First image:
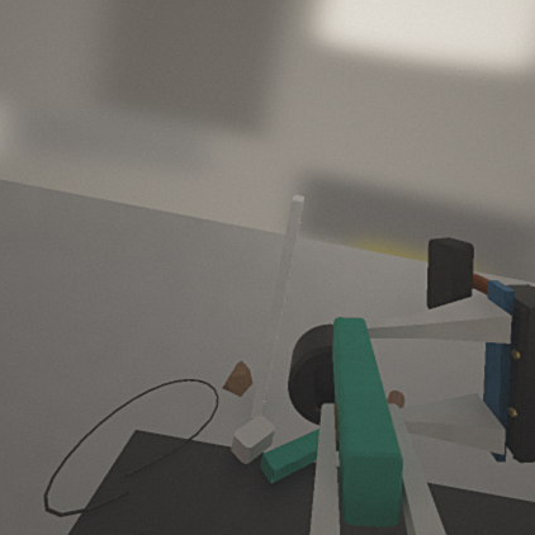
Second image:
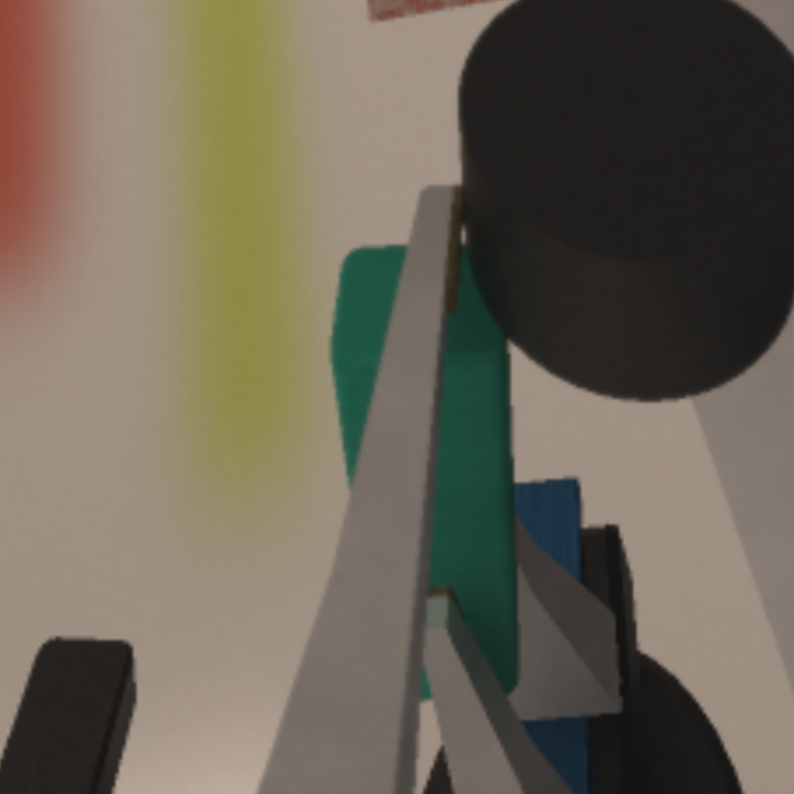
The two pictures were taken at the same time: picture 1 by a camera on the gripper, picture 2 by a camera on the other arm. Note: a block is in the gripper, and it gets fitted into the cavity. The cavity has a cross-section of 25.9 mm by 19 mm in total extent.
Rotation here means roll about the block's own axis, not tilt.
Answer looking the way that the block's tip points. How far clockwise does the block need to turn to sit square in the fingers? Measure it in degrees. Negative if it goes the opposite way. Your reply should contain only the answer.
-2
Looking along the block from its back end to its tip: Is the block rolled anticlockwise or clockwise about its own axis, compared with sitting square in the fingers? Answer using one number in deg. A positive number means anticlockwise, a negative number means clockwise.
-2
